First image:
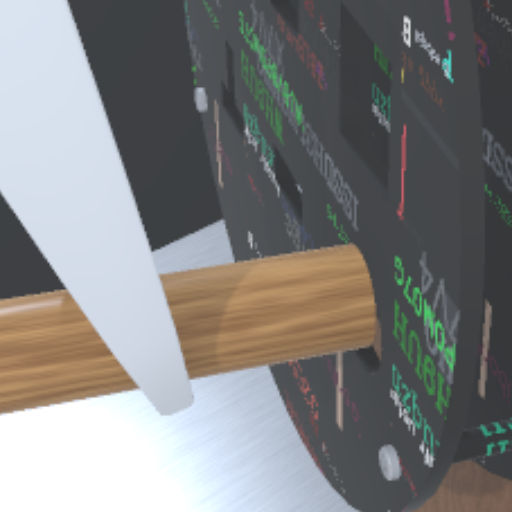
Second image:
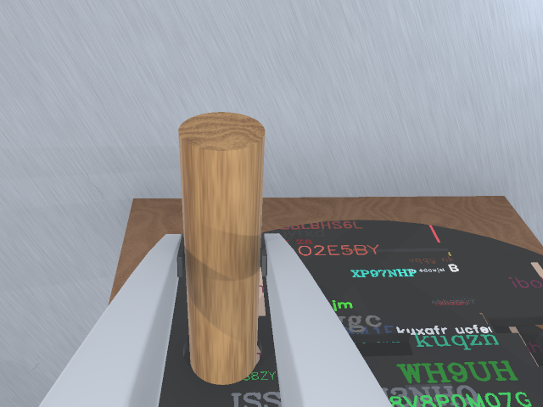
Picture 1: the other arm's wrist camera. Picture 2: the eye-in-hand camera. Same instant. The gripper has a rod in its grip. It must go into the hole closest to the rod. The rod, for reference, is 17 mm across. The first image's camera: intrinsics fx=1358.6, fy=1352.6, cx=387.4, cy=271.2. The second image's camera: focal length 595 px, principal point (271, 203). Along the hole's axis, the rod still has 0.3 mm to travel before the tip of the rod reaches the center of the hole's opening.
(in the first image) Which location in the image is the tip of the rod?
(358, 295)
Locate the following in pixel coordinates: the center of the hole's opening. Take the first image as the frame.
(360, 313)
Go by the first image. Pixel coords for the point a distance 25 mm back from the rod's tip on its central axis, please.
(206, 321)
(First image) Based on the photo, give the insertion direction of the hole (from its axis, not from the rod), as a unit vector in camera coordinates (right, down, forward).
[0.94, -0.18, 0.29]
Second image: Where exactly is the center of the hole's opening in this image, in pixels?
(222, 348)
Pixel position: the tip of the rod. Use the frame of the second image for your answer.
(223, 358)
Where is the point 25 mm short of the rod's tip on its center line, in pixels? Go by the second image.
(223, 284)
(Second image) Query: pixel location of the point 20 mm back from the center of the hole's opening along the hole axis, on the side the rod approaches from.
(222, 290)
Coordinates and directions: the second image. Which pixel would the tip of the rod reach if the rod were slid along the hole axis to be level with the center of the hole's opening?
(223, 359)
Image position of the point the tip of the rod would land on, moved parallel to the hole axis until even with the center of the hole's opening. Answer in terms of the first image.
(360, 295)
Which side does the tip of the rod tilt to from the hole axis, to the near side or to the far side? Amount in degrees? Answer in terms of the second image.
1° to the far side
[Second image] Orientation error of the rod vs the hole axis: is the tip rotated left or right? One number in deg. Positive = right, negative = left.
0
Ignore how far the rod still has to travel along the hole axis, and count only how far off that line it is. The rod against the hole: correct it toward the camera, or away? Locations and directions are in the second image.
away
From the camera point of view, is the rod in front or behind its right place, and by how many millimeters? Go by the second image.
In front, 3.5 mm
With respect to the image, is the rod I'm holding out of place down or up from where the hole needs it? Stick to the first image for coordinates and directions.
up
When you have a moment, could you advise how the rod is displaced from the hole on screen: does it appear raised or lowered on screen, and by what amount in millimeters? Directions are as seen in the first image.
Raised, 2.9 mm
